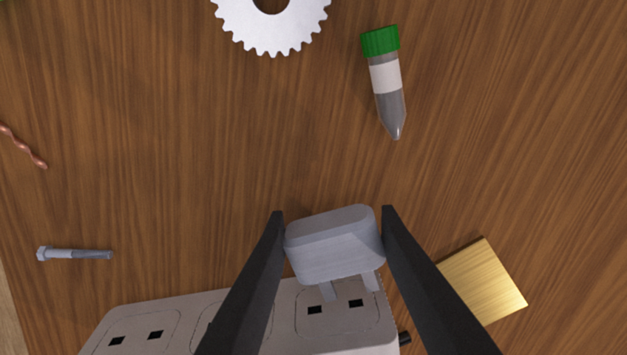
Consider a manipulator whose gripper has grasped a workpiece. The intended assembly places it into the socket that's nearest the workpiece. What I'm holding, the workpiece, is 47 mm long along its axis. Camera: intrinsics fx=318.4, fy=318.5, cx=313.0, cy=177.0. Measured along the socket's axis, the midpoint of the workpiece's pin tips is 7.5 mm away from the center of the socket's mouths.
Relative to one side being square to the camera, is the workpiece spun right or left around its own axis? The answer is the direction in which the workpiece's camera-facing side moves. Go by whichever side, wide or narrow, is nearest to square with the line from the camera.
left
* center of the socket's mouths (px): (335, 306)
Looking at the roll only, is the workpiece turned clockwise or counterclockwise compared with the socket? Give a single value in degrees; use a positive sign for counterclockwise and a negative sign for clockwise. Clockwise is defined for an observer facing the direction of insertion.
-2.7
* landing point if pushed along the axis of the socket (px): (354, 304)
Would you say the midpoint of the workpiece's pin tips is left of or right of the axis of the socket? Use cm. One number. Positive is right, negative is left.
1.0
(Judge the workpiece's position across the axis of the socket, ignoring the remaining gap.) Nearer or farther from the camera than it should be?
nearer
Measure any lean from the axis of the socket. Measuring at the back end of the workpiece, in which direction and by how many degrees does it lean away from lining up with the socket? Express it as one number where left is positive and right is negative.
+8.0°
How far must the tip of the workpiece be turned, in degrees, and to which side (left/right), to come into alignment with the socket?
8.0 degrees, left
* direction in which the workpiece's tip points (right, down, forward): [0.31, 0.86, 0.40]
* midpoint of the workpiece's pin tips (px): (352, 294)
